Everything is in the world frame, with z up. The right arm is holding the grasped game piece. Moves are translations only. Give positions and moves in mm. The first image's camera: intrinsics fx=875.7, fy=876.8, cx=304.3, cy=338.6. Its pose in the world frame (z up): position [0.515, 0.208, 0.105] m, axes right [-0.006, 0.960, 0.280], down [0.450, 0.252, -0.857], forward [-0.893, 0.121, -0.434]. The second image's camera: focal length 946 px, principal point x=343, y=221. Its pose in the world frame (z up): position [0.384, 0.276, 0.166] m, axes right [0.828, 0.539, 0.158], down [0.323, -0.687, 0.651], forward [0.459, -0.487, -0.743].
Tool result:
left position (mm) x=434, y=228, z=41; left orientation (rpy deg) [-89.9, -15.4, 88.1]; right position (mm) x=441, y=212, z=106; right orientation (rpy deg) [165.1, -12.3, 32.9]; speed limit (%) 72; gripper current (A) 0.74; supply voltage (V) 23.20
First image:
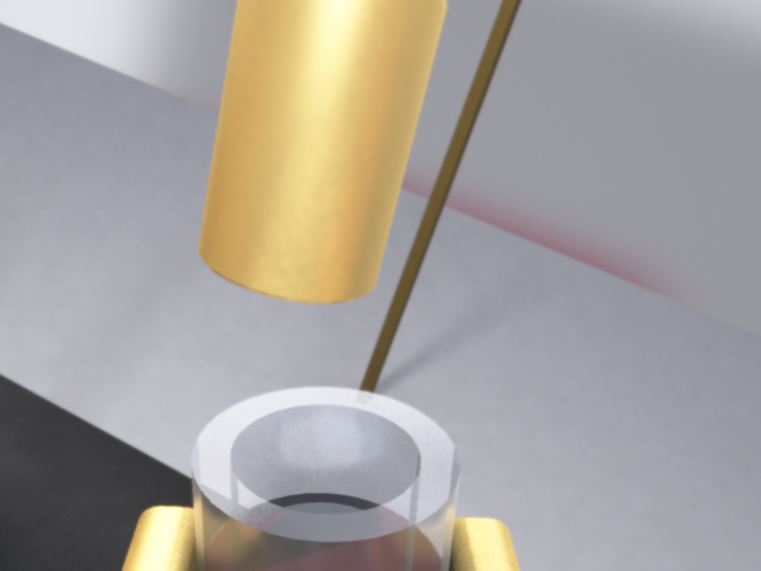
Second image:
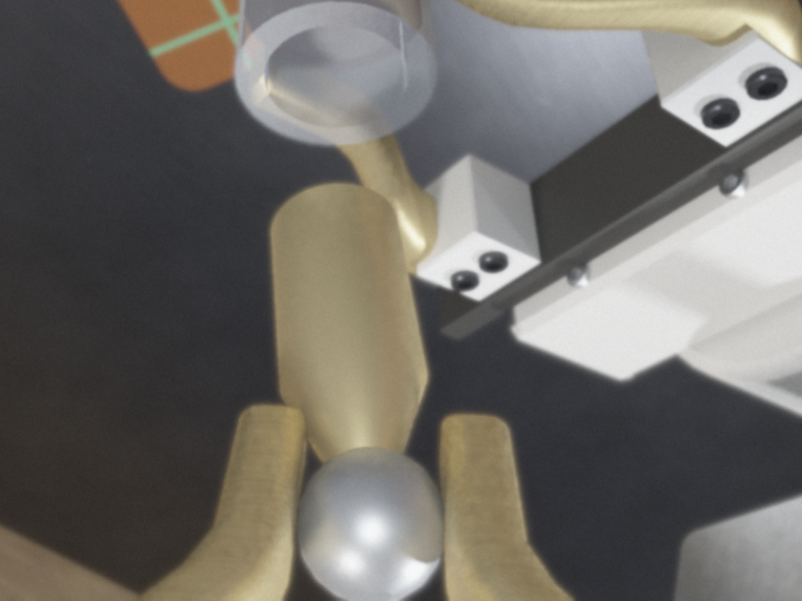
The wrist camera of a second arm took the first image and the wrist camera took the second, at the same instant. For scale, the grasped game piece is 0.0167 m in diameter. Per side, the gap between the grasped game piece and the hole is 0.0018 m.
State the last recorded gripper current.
0.74 A
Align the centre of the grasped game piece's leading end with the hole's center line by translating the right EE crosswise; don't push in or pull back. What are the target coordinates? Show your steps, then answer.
Now at x=441, y=212, z=106
Move by x=-2, y=4, z=1
x: 441 - 2 = 439
y: 212 + 4 = 216
z: 106 + 1 = 107
=> x=439, y=216, z=107
